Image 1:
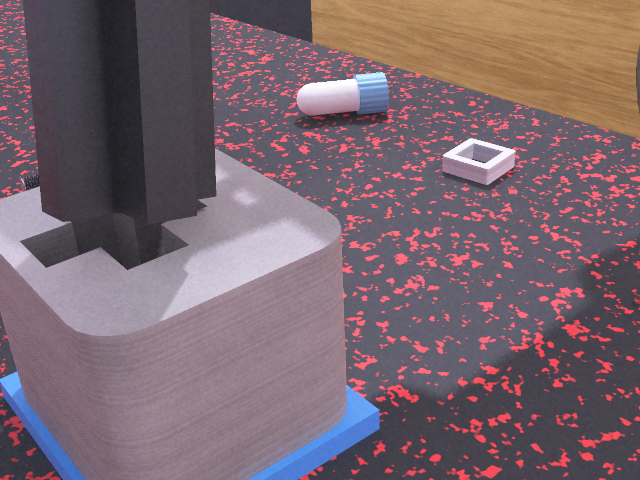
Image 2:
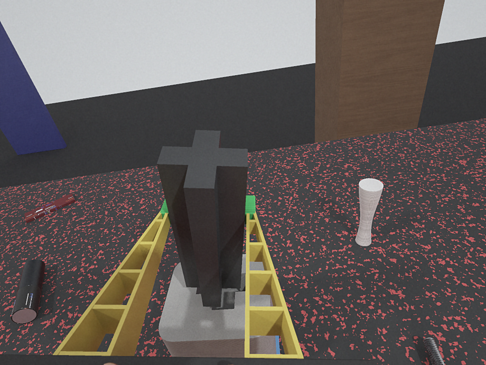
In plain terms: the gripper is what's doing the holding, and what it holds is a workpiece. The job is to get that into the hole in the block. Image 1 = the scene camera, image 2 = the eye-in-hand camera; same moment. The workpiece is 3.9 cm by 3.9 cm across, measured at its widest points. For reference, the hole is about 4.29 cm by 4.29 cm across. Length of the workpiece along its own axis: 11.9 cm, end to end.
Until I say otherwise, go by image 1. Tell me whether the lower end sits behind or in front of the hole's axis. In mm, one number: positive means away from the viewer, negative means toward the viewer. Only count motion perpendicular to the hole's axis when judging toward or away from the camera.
-5.6
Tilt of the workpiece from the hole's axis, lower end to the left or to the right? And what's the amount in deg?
Left, 6°
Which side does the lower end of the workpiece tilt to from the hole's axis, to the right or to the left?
Left
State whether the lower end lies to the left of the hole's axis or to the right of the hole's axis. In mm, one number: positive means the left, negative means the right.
-4.6
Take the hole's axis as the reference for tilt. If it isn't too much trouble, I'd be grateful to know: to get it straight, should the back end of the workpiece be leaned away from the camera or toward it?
Toward
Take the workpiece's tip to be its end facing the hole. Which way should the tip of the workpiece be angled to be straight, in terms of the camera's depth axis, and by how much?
Away from the camera, 13°
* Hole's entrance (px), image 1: [116, 223]
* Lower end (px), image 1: [132, 203]
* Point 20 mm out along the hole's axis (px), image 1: [102, 148]
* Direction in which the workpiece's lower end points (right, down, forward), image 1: [0.00, 0.96, 0.27]
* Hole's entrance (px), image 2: [225, 283]
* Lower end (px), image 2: [214, 279]
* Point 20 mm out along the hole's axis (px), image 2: [220, 265]
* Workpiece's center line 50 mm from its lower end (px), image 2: [211, 242]
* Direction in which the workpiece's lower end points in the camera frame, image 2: [-0.03, 0.70, 0.71]
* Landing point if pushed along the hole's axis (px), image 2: [216, 286]
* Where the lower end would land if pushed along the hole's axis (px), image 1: [137, 230]
